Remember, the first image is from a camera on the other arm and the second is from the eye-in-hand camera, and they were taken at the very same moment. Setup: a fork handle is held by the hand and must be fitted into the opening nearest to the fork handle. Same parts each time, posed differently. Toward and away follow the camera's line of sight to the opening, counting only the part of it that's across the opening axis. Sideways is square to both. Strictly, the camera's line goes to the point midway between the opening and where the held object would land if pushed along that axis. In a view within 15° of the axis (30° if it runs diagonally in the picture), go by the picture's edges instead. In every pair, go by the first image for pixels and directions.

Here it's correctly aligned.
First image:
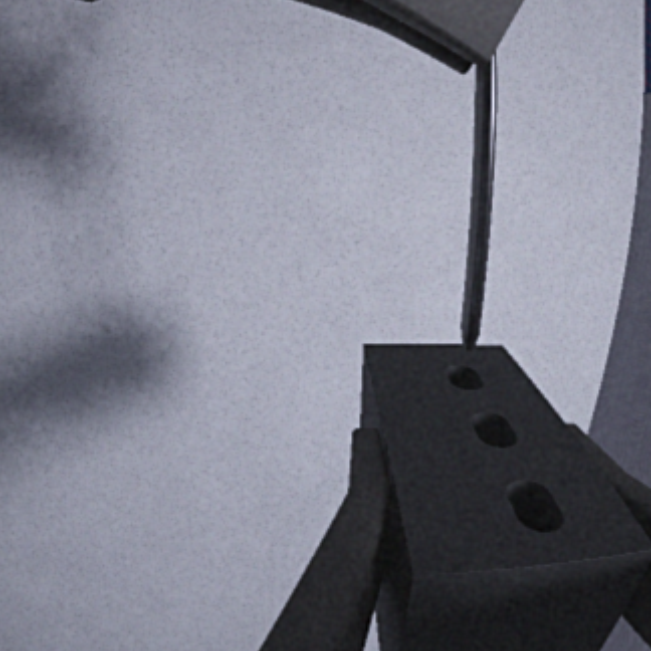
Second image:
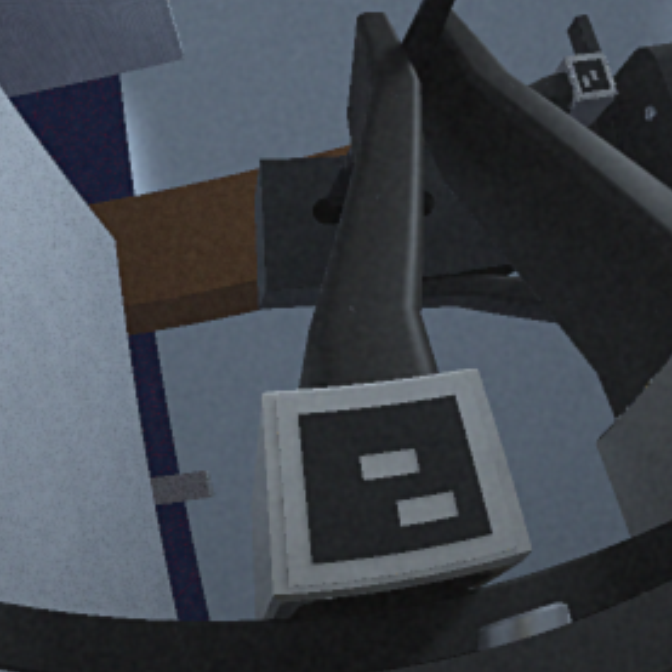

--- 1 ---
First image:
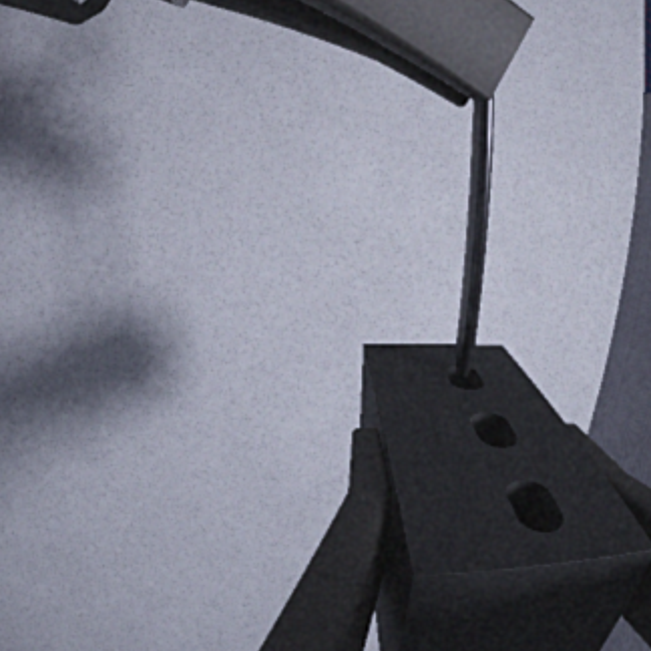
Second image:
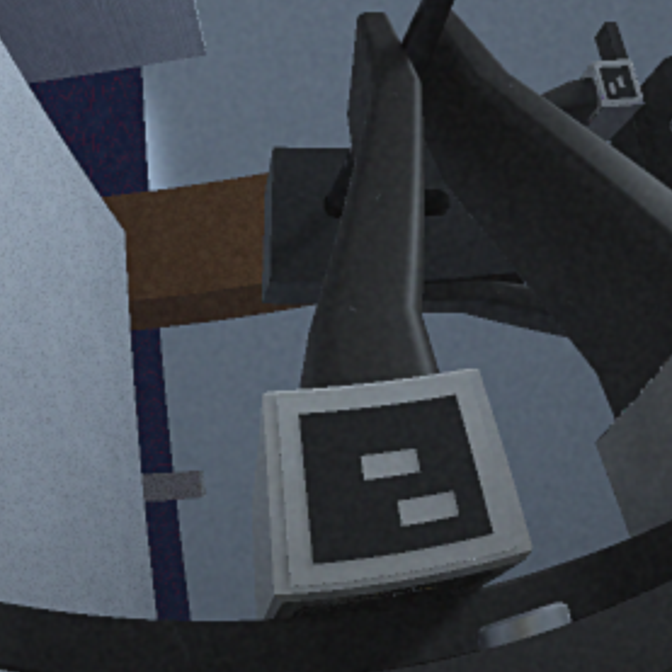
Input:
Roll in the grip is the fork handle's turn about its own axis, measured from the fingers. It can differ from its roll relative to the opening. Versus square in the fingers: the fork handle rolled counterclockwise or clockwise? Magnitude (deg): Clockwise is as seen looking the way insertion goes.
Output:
Clockwise, 4 deg

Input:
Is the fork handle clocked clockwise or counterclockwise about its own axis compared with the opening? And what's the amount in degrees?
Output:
0 deg

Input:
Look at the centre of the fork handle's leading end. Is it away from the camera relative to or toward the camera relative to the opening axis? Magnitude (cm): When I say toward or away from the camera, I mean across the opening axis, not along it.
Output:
Away, 0.20 cm

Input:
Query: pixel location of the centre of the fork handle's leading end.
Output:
(462, 372)

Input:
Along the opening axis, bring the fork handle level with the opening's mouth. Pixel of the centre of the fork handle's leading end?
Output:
(461, 373)

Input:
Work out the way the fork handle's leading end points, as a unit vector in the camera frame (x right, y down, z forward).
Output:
[0.01, 0.89, 0.45]

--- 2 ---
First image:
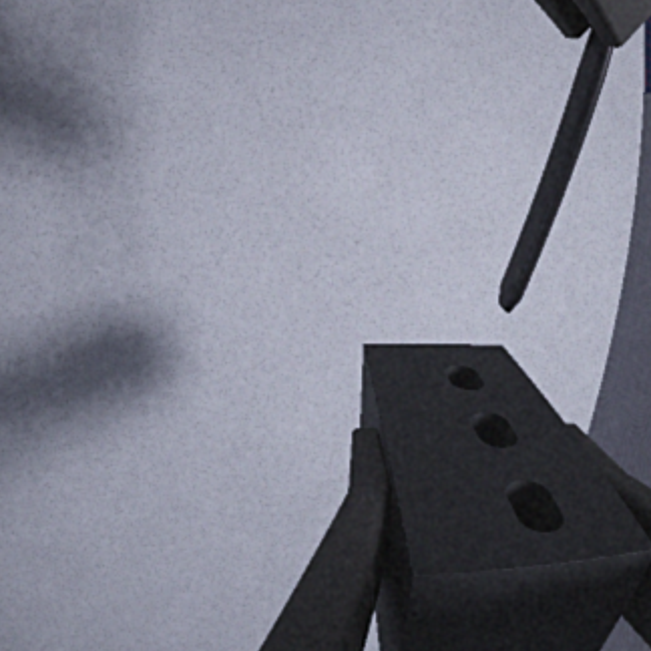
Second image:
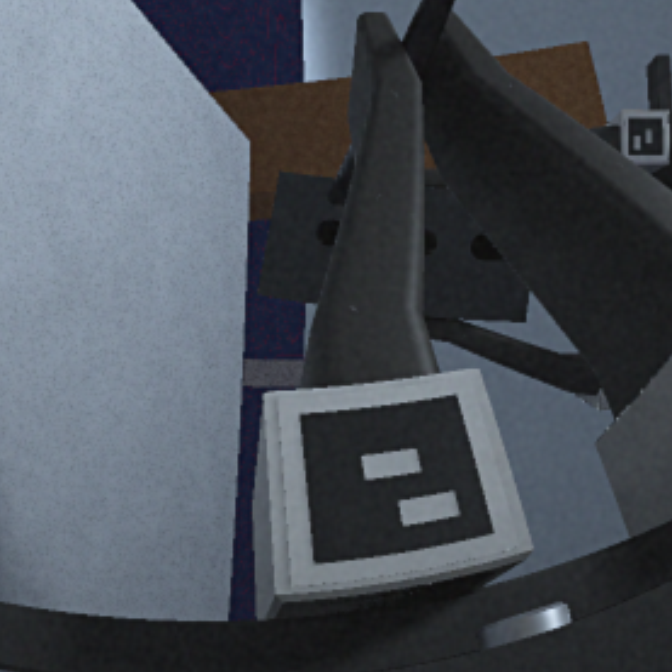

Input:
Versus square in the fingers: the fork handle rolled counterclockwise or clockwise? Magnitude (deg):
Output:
Clockwise, 7 deg

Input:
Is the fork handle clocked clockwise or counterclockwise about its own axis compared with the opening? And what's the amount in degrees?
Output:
Counterclockwise, 6 deg

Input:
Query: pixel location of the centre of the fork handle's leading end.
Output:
(504, 307)

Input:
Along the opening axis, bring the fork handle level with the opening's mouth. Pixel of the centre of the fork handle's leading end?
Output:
(494, 377)

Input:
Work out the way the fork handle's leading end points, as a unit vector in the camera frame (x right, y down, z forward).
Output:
[-0.20, 0.78, 0.59]

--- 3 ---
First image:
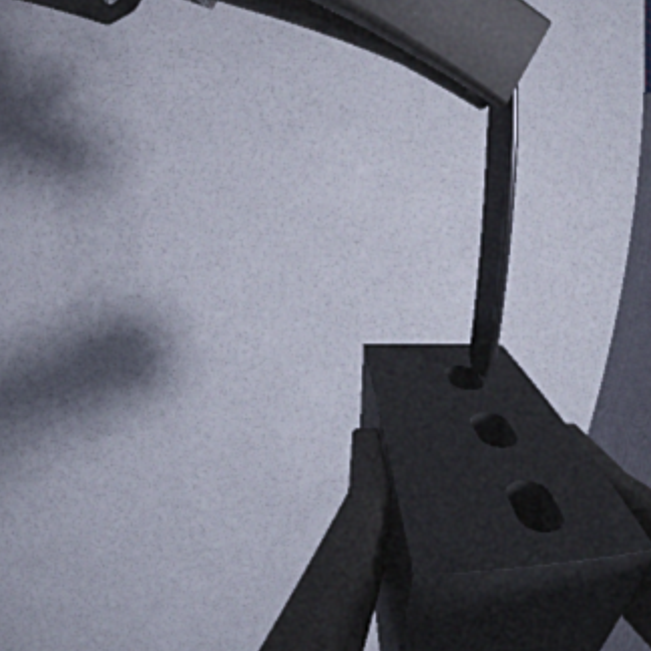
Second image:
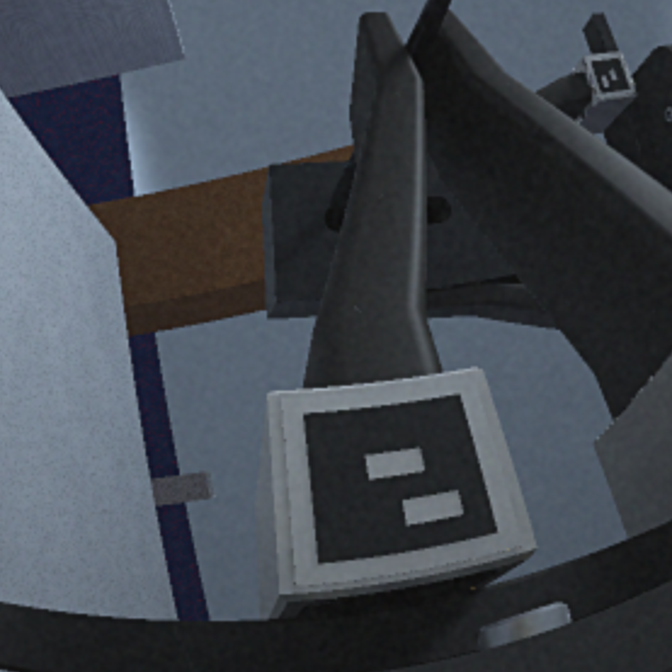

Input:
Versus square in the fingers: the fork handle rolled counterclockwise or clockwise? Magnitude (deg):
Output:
Counterclockwise, 28 deg

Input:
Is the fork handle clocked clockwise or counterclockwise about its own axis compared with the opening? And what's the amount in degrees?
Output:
Counterclockwise, 28 deg

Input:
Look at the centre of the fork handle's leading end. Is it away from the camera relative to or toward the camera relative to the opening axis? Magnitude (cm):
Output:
Away, 0.33 cm

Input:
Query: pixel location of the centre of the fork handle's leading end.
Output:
(480, 373)

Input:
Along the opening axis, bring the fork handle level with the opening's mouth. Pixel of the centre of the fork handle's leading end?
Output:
(480, 373)

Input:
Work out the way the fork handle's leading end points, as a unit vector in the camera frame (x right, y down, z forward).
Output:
[0.01, 0.89, 0.45]
